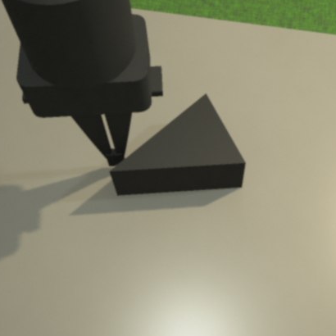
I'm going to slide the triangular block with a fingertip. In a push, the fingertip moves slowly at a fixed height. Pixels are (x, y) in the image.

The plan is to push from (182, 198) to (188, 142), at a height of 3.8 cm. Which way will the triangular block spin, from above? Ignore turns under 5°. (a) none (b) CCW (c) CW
a
